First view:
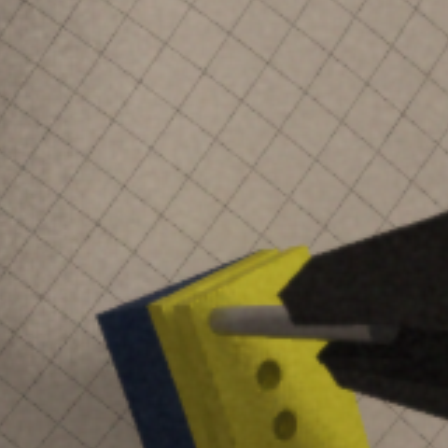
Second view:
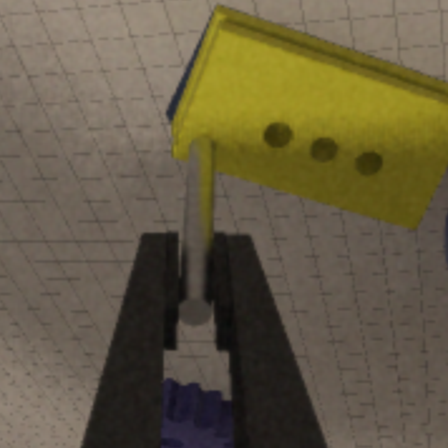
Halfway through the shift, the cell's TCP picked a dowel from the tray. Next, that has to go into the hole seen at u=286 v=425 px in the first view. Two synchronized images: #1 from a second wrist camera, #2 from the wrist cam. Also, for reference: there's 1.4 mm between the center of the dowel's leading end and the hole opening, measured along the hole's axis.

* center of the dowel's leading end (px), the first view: [221, 320]
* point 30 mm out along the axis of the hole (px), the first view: [377, 442]
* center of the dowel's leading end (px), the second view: [202, 148]
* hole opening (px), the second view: [324, 150]
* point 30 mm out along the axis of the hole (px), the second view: [347, 220]
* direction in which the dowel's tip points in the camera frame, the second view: [0.06, -0.35, 0.94]
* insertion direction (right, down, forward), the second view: [0.02, -0.29, 0.96]
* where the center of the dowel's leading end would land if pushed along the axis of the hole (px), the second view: [202, 145]
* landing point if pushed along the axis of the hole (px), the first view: [217, 320]

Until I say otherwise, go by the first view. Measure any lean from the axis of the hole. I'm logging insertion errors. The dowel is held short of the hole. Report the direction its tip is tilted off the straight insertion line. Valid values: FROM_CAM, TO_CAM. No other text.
FROM_CAM

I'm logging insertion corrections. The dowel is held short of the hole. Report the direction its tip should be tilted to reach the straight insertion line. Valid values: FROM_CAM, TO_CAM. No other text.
TO_CAM

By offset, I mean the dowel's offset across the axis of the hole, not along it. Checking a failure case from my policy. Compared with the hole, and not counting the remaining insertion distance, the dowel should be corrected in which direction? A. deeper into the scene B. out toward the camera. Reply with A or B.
A

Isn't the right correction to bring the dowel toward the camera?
No

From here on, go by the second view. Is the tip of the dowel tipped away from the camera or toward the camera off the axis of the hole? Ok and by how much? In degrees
toward, 3 degrees

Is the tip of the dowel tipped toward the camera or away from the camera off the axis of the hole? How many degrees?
toward, 3 degrees

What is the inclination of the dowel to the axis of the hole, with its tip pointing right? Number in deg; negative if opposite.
3

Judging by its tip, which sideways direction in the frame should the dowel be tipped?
Left
